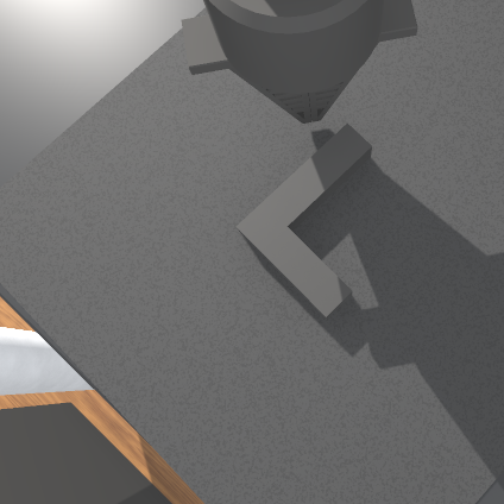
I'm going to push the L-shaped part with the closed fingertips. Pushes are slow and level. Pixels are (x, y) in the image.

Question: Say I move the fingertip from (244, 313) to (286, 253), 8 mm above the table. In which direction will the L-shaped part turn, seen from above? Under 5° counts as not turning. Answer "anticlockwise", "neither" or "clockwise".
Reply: neither
